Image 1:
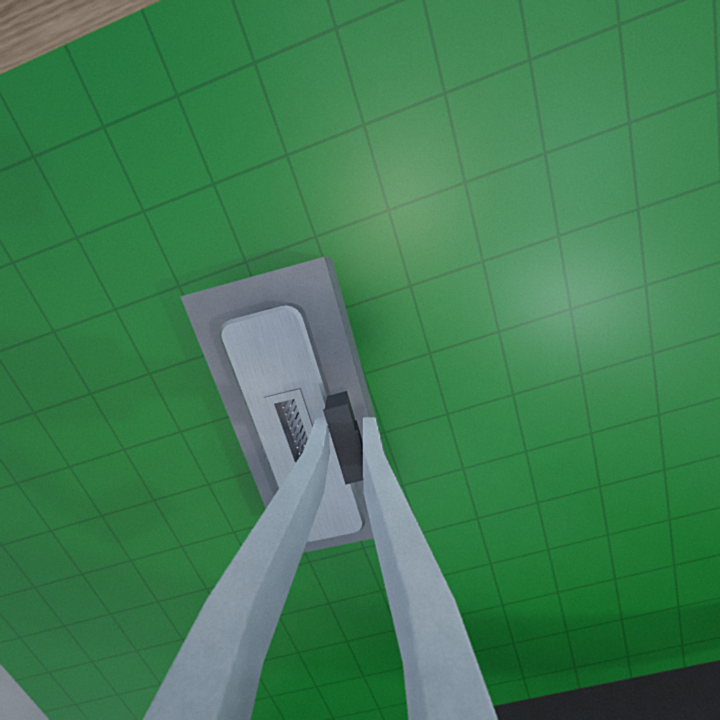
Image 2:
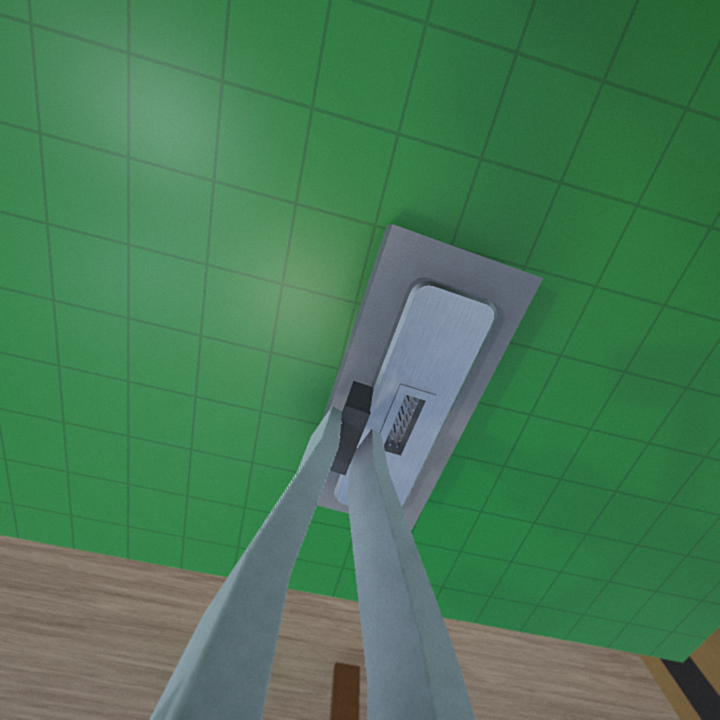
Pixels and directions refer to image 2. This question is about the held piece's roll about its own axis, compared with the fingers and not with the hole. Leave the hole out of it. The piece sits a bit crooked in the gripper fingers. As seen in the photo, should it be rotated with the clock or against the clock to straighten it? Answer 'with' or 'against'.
with

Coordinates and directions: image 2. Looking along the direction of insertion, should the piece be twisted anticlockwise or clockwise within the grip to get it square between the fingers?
clockwise

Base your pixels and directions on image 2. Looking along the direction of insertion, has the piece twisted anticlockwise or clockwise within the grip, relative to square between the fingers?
anticlockwise

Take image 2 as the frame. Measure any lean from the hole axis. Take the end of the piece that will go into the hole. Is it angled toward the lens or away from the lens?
Toward the lens

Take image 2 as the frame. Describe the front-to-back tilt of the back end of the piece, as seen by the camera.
Leaning away from the camera

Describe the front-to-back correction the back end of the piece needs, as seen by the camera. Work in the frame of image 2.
Leaning toward the camera

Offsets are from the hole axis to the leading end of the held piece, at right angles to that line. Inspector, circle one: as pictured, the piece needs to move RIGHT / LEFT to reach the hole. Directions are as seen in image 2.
Right

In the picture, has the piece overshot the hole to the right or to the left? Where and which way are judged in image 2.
It has overshot to the left.

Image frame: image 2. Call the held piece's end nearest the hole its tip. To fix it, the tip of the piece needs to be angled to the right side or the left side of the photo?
It needs to be angled to the left side.

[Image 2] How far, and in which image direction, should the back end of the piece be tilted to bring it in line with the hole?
6° to the right

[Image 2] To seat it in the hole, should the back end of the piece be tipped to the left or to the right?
right

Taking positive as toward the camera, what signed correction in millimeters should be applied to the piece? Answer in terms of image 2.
-13 mm
